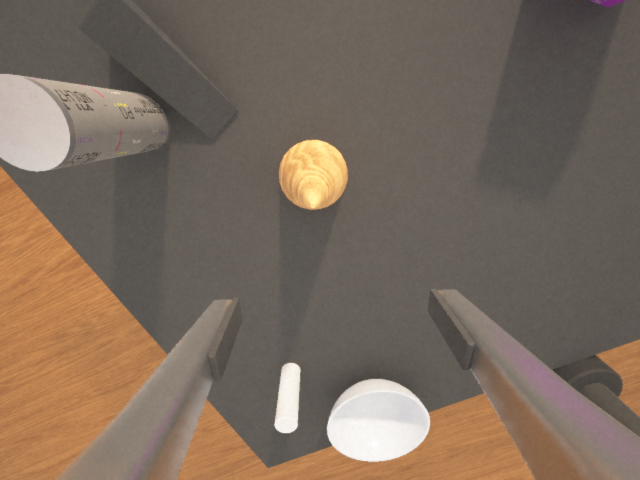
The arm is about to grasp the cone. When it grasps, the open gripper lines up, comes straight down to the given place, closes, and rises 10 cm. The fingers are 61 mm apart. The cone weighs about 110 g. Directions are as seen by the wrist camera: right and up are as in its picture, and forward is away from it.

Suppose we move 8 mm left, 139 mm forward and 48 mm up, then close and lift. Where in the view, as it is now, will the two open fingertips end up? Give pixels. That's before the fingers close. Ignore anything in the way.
(278, 207) and (355, 204)

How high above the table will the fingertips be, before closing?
95 mm

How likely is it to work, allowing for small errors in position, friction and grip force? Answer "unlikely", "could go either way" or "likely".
could go either way

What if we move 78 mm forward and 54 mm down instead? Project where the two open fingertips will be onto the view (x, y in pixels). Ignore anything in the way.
(276, 369) and (380, 364)

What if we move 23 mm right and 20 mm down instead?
(312, 369) and (499, 361)

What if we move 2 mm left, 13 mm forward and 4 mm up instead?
(243, 288) and (409, 280)

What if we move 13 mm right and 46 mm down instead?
(282, 451) and (469, 442)

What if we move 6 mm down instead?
(241, 326) and (428, 318)

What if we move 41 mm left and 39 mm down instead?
(116, 428) and (303, 419)

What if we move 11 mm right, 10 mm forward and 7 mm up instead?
(279, 282) and (449, 274)
